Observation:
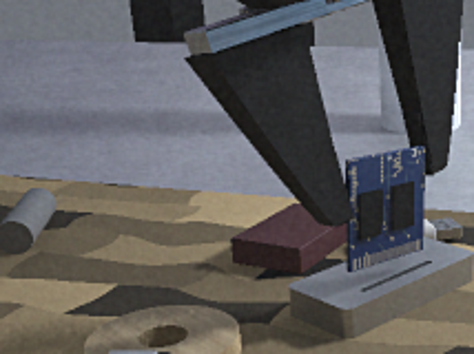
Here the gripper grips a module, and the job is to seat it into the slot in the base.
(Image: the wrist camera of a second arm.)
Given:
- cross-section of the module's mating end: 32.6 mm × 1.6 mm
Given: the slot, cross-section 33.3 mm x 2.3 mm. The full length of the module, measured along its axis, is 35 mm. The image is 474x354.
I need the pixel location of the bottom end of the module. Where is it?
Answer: x=386, y=260

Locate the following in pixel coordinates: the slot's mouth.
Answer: x=397, y=275

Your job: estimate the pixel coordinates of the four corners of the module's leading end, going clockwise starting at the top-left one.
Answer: x=346, y=271, x=419, y=248, x=423, y=249, x=350, y=272

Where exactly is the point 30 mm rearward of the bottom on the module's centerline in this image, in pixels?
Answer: x=387, y=168

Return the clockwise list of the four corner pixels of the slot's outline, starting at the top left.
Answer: x=358, y=290, x=427, y=260, x=432, y=262, x=364, y=292

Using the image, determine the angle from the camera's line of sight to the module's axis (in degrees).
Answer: 70 degrees

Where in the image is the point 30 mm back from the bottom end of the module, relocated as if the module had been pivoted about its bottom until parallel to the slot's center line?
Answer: x=384, y=169

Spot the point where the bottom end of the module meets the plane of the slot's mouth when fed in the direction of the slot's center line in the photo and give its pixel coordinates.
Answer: x=387, y=279

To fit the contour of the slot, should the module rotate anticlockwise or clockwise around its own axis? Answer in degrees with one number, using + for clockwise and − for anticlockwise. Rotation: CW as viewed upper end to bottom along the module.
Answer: -2

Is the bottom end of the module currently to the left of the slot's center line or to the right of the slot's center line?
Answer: Left

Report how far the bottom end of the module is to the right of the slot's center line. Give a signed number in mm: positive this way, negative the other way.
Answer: -3.4
